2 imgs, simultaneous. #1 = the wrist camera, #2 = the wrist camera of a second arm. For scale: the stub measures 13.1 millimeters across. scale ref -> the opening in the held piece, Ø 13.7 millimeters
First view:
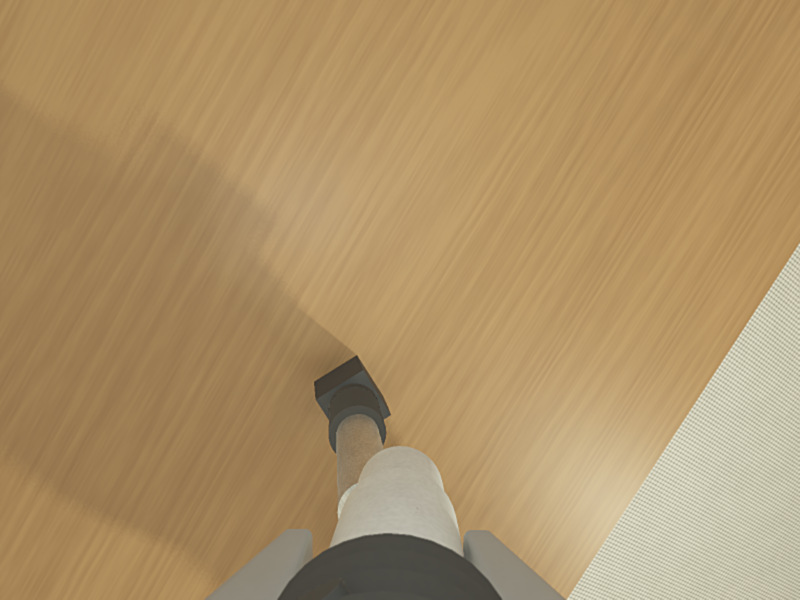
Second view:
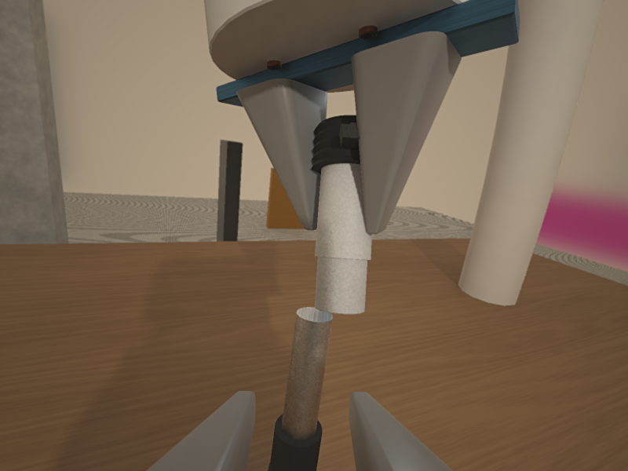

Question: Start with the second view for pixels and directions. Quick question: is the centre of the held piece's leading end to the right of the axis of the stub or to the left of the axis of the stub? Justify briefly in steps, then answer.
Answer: Leading end at (339,309), stub at (314,314)
Gap along the axis ≈ 2.6 mm
Pushed straight on, it lands at (338,316)
Its miss has a component of 23.7 px to the right
Scale that way ≈ 2.81 px/mm
Offset = 23.7 / 2.81 = 8.4 mm
=> right
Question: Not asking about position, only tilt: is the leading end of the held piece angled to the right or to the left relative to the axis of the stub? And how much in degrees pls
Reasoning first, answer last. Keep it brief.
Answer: Leading end at (339,309)
50 mm back along its center line: (347,171)
If it were straight, that would be at (361,167)
The difference has a component of 12.1 px to the left
At about 2.87 px/mm, that's 12.1 / 2.87 = 4.2 mm
Its back end leans asin(4.2 / 50) = 5° that way, so its leading end points to the right
=> 5° right
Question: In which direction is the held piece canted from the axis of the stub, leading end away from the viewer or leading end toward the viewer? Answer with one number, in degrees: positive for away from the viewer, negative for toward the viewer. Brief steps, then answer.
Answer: If it were straight, the held piece would be seen about 70° from end-on
It's seen about 80° from end-on
Its back end leans 80 - 70 = 10° away from the viewer, so its leading end points toward the viewer
=> -10
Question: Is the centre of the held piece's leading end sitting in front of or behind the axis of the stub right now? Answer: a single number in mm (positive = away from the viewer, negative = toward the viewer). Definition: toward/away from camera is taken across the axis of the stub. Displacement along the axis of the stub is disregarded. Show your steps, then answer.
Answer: The second view: leading end at (339,309), stub at (314,314)
The first view: leading end at (400,488), stub at (368,509)
Let g be the gap along the axis, d the offset away from the second view's camera, and s the offset to the right in the second view
s ≈ 8.4 mm
In the second view it looks 3.0 mm out along the axis: 0.93 g + 0.37 d - 0.02 s = 3.0
In the first view it looks -2.8 mm out along the axis: 0.49 g - 0.82 d - 0.32 s = -2.8
Solving: g = 2.7 mm, d = 1.8 mm
=> 1.8
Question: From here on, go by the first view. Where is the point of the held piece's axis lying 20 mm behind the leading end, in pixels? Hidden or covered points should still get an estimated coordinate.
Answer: (397,531)
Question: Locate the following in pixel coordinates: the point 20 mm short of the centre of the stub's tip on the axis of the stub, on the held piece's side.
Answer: (377,570)
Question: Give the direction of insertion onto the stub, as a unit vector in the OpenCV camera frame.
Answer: [-0.14, -0.07, 0.99]
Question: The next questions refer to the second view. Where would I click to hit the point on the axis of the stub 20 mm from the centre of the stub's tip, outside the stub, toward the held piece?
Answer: (322,259)
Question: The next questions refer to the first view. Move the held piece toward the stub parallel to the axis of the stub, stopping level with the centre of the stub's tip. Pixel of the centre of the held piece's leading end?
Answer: (398,482)
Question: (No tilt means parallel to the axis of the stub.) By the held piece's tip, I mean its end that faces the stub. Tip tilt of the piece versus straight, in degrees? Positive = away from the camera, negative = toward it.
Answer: +9°
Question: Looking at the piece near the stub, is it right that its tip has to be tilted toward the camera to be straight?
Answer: Yes
